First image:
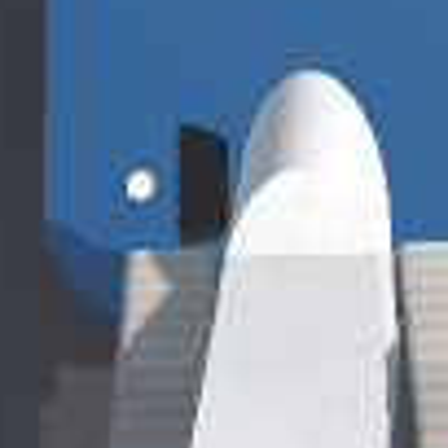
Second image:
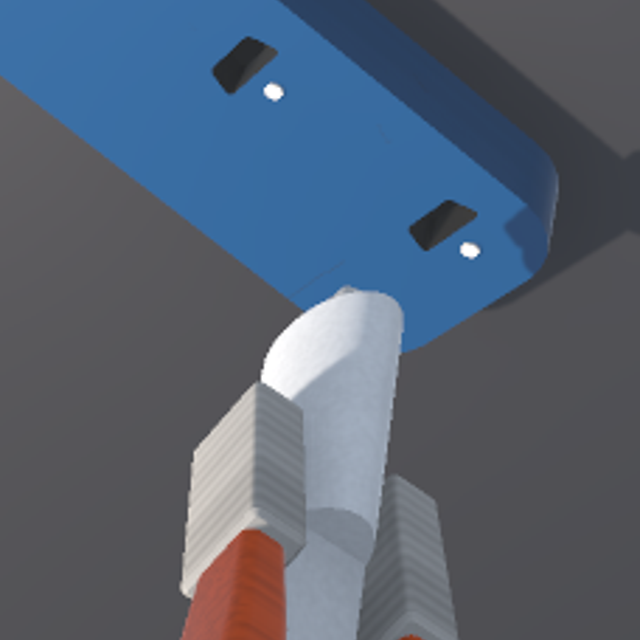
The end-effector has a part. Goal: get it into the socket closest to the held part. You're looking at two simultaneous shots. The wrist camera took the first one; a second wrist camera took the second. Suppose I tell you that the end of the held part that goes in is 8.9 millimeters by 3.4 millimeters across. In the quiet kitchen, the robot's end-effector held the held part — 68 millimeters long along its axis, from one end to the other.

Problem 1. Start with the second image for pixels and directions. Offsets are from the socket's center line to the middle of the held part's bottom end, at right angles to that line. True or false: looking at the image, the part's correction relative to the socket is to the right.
True
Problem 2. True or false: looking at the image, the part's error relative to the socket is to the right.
False
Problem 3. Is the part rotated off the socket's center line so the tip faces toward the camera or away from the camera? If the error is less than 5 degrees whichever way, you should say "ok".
ok
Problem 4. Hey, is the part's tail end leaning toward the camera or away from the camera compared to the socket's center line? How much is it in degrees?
Toward, 4 degrees
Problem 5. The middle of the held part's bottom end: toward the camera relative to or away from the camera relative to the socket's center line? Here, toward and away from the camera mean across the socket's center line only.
Toward
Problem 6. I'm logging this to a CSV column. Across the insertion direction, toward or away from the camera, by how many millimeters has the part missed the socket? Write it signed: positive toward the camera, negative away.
2.1
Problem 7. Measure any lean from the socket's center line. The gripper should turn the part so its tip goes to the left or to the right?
So the tip goes to the right.
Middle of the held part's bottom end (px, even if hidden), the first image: [315, 198]
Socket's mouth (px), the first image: [202, 185]
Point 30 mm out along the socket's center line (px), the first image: [195, 258]
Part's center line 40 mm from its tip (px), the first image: [304, 402]
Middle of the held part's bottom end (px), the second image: [338, 309]
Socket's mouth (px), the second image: [439, 223]
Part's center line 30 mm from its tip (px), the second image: [294, 549]
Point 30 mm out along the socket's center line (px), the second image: [387, 427]
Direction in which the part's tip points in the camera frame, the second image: [0.19, -0.53, 0.83]
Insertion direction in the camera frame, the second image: [0.29, -0.56, 0.78]
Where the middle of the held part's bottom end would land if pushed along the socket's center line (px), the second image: [376, 190]
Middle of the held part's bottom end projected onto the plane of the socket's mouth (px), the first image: [306, 158]
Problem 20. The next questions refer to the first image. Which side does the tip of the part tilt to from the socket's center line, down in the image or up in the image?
Up
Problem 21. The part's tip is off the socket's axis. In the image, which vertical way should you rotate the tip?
Down
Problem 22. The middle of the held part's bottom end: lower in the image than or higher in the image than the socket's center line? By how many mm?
Higher, 2.1 mm
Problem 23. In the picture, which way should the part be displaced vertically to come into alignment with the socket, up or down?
Down
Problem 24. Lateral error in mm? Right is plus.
8.1 mm
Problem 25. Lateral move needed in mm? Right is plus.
-8.1 mm
